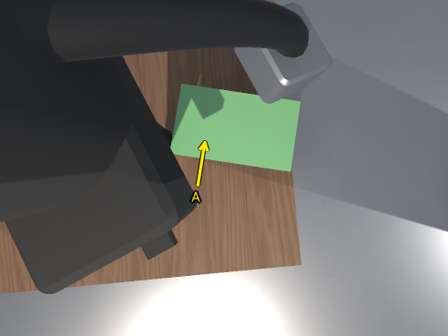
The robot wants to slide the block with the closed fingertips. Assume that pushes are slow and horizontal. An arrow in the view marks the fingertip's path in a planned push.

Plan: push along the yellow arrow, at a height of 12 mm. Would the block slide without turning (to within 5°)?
No.
